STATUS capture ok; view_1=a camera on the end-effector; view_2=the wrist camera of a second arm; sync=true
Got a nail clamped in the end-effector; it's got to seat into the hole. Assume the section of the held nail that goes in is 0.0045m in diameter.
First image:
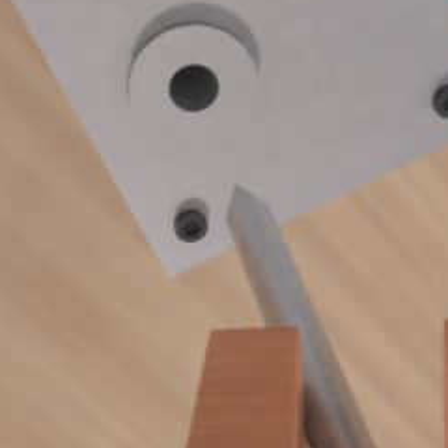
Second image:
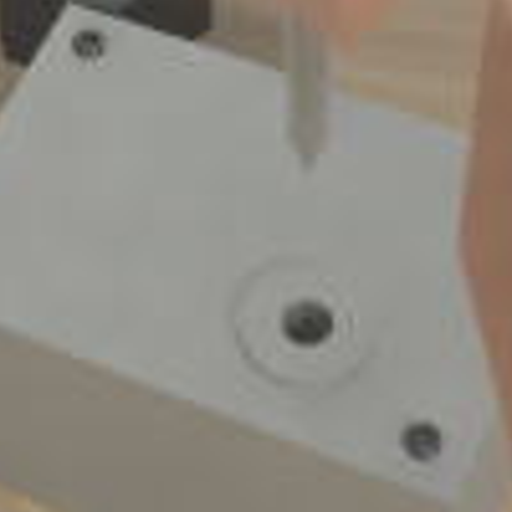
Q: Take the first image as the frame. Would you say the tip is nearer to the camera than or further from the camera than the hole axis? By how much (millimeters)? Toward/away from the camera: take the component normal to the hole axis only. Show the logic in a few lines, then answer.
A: The first image: tip at [237, 188], hole at [193, 88]
The second image: tip at [308, 172], hole at [306, 322]
Let g be the gap along the axis, d the offset away from the first image's camera, and s the offset to the right in the first image
s ≈ 0.3 mm
In the first image it looks 10.6 mm out along the axis: 0.38 g + 0.92 d = 10.6
In the second image it looks 15.1 mm out along the axis: 0.53 g - 0.38 d + 0.76 s = 15.1
Solving: g = 28.0 mm, d = -0.1 mm
So: 0.1 mm nearer
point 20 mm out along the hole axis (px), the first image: [221, 158]
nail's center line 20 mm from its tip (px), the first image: [276, 284]
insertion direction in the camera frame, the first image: [-0.23, -0.49, 0.84]
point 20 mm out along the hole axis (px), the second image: [307, 219]
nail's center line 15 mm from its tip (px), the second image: [308, 80]
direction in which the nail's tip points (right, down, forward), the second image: [0.11, 0.66, 0.74]
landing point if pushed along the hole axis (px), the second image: [307, 320]
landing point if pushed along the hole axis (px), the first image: [196, 86]
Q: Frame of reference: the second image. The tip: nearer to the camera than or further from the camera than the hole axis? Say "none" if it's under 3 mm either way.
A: none
